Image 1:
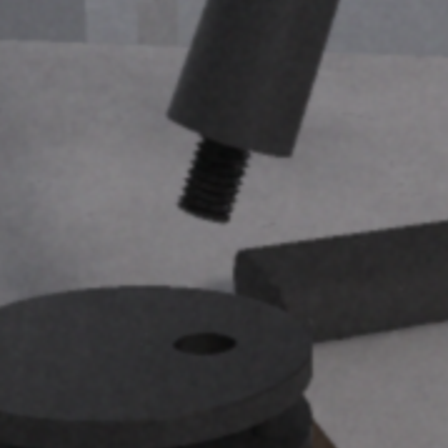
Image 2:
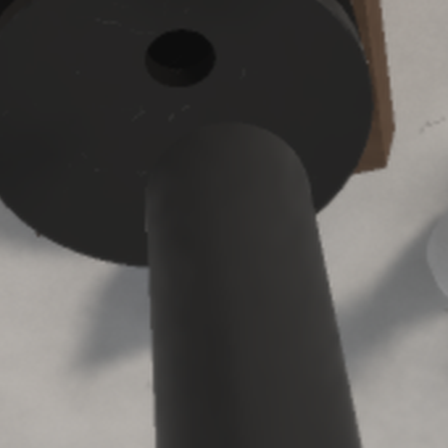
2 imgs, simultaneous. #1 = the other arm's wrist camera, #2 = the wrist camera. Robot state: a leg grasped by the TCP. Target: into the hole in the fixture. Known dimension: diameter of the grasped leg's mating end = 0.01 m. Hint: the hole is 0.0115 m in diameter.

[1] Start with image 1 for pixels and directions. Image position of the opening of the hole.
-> (204, 343)
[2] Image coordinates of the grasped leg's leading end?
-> (202, 213)
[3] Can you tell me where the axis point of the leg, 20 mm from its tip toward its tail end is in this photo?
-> (239, 102)
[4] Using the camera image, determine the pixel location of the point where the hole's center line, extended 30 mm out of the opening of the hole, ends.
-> (200, 181)
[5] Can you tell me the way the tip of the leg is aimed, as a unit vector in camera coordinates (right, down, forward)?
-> [-0.31, 0.93, 0.20]
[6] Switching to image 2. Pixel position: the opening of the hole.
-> (180, 59)
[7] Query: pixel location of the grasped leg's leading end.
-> (222, 160)
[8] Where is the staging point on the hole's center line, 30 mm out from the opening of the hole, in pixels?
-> (189, 183)
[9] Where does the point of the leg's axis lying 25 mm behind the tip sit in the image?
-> (231, 233)
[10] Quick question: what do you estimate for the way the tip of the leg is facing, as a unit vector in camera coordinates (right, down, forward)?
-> [0.04, -0.47, 0.88]
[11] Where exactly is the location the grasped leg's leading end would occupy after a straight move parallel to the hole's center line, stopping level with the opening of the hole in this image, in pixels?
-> (212, 57)
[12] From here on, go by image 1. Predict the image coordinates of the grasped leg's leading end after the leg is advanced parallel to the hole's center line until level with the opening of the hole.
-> (206, 354)
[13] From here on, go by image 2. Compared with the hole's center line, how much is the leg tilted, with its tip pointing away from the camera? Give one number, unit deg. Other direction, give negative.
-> 19
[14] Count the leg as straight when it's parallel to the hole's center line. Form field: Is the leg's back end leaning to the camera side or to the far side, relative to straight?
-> The back end leans 19° to the camera side.
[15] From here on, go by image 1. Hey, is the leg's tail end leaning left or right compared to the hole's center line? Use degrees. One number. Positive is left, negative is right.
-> -19
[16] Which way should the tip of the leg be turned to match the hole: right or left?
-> Right
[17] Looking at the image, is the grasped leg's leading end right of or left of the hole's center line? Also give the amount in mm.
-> 0.2 mm right
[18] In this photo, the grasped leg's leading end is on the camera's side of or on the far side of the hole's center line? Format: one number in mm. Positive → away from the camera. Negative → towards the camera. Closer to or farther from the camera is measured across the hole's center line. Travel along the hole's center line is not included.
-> -5.2
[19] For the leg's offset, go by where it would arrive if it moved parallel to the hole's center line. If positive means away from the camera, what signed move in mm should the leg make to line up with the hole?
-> +5.2 mm
